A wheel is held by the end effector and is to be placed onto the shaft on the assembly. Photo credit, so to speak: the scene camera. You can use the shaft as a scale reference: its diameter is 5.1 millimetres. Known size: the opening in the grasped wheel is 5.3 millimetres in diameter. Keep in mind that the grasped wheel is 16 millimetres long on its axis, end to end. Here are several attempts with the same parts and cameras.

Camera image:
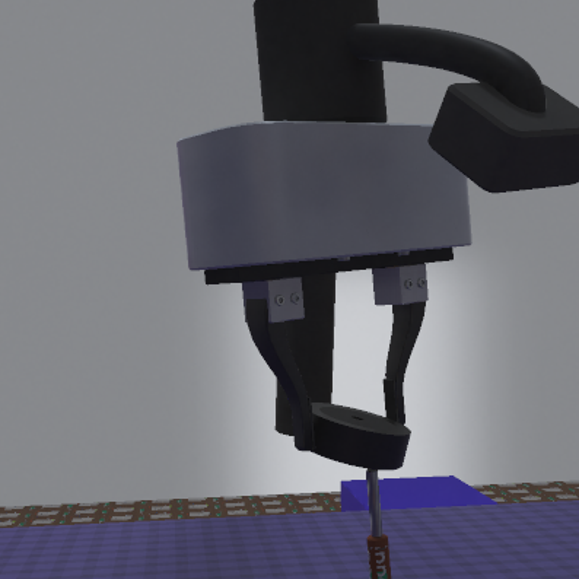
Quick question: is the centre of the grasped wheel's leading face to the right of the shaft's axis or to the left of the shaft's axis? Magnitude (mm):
9.0 mm left
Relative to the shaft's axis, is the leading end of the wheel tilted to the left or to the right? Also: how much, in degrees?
19° left
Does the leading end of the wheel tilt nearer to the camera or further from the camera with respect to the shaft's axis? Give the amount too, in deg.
1° further

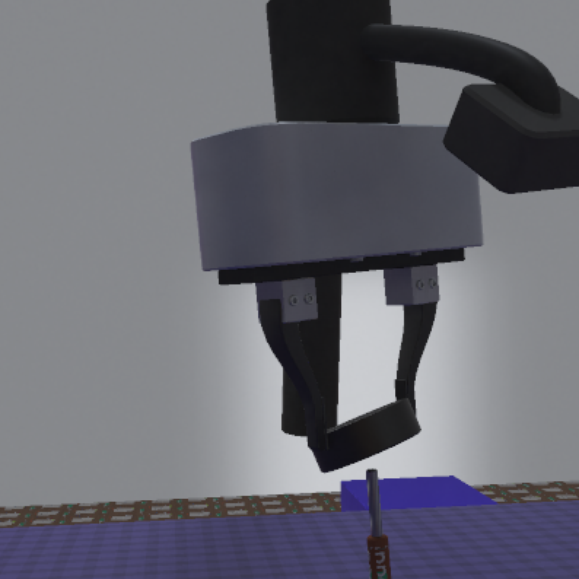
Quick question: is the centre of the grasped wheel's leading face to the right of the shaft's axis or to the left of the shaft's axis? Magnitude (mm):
0.8 mm right
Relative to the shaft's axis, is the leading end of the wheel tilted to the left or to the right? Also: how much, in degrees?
18° right
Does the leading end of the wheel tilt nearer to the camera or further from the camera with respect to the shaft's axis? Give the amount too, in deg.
7° nearer

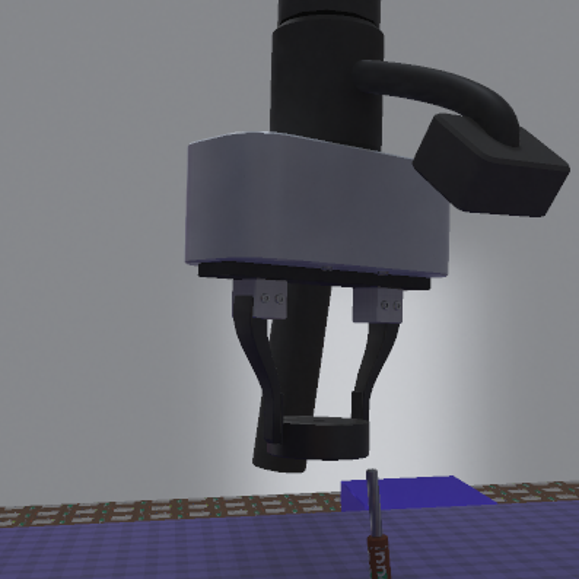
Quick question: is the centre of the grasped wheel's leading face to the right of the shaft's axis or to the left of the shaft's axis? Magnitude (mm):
23.0 mm left
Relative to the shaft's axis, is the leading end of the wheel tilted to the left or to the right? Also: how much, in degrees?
6° left
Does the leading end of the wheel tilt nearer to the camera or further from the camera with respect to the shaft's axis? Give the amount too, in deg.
5° nearer

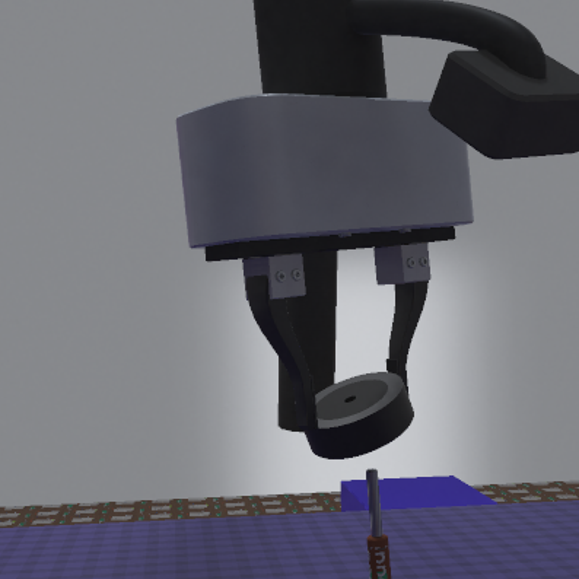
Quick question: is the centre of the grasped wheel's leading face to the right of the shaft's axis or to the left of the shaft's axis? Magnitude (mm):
2.4 mm left
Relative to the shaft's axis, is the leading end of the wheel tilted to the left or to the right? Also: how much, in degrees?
15° right
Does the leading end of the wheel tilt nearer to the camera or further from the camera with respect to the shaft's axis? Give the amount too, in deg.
15° further

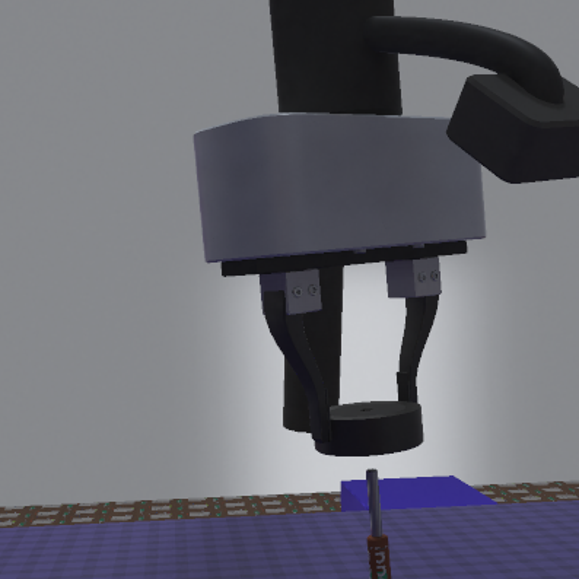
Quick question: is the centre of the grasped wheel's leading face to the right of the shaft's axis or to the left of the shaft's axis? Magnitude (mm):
0.1 mm left
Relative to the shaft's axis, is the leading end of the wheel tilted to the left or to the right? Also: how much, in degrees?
0°
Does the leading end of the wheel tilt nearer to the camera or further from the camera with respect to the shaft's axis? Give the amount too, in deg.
0°

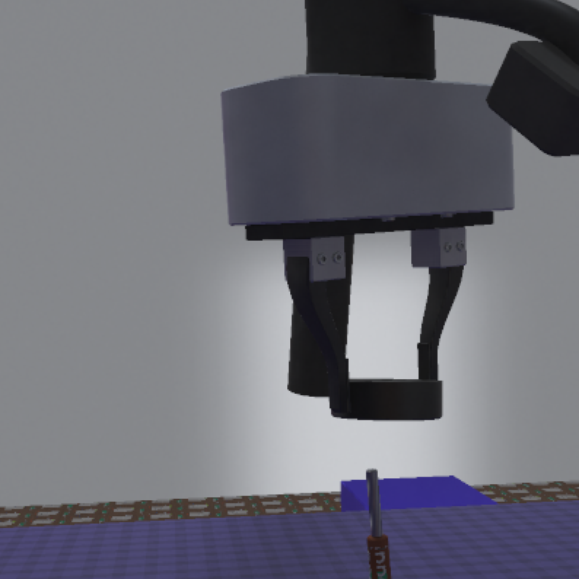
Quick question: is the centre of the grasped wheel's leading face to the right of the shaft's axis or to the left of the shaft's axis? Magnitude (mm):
8.1 mm right
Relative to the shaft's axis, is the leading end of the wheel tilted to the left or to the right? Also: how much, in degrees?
5° left
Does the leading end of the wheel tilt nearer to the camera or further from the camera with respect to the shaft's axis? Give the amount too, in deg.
6° nearer

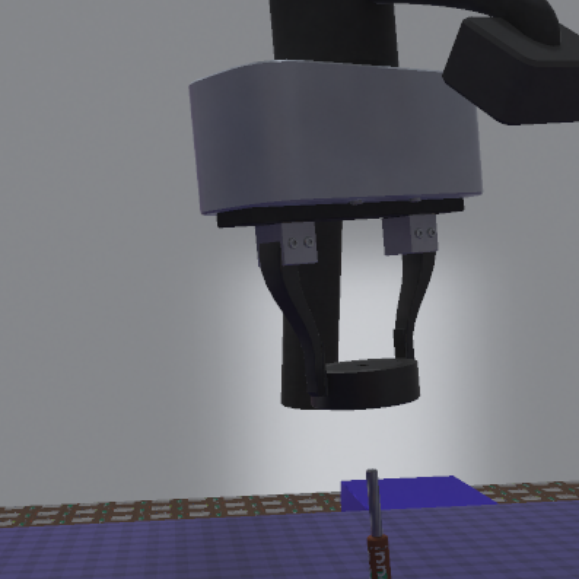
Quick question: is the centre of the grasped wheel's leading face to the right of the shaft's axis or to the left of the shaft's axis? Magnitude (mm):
0.0 mm
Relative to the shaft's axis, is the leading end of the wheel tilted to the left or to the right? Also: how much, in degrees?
0°
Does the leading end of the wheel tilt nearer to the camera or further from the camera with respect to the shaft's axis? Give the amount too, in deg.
0°

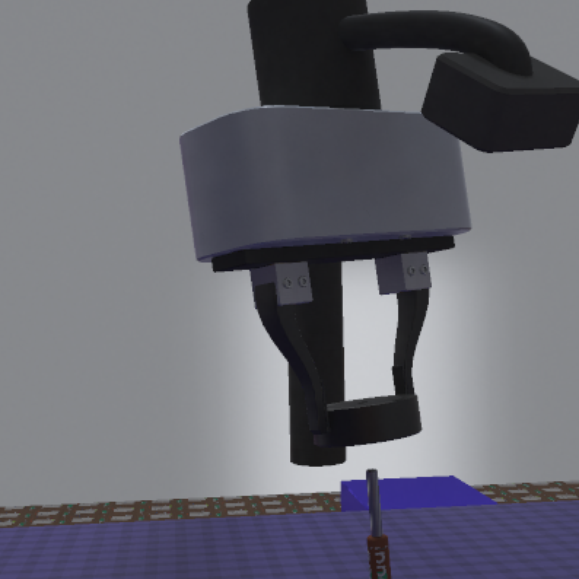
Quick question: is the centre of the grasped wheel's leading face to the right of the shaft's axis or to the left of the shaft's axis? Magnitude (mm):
0.2 mm left
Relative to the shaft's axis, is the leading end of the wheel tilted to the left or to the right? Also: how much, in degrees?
3° right
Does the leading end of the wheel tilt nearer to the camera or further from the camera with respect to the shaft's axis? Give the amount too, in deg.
4° nearer
